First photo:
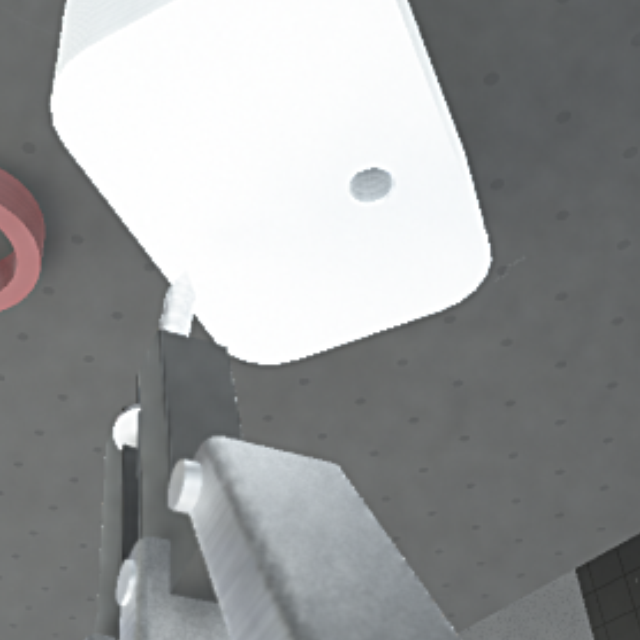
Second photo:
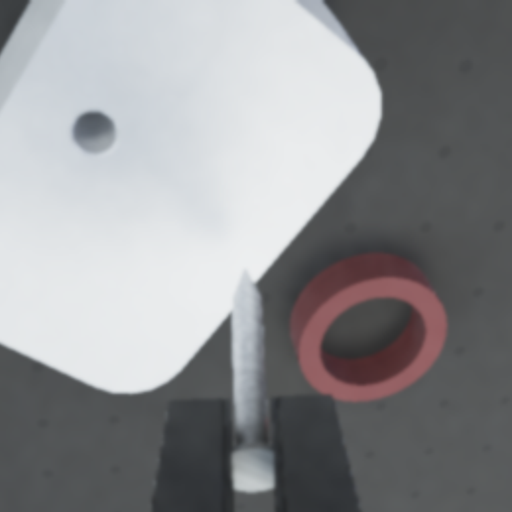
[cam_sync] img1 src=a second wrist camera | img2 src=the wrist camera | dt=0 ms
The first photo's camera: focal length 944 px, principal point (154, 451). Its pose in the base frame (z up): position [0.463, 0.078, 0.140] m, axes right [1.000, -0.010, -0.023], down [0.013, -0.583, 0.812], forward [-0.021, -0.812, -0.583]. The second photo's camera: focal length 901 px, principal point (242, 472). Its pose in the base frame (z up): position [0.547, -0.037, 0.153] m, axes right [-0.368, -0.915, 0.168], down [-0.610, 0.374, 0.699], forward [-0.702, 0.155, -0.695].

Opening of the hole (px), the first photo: (370, 187)
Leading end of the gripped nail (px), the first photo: (186, 271)
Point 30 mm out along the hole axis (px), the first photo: (395, 333)
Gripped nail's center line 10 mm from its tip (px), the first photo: (178, 307)
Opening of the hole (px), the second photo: (95, 134)
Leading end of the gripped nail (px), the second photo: (245, 269)
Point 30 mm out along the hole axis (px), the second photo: (108, 240)
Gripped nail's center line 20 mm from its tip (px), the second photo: (249, 362)
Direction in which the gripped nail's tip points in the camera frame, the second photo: [-0.03, -0.82, 0.57]
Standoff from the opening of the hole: 6.2 mm
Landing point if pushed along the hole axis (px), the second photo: (238, 249)
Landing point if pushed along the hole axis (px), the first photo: (186, 244)

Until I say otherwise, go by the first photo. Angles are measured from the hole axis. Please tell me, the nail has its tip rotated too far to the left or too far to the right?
Too far to the right.

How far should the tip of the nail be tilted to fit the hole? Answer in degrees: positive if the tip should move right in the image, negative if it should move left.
-5°

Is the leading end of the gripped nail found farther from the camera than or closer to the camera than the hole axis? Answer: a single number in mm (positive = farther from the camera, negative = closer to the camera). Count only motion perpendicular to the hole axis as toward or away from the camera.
7.4

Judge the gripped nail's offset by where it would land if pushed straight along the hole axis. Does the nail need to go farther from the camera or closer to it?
Closer to the camera, by 7.4 mm.

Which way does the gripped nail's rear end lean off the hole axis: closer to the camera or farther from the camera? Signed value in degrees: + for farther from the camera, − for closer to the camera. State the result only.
-12

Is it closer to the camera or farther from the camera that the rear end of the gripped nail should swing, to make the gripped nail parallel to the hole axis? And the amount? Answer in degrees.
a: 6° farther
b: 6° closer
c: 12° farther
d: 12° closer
c

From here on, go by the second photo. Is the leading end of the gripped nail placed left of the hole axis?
No
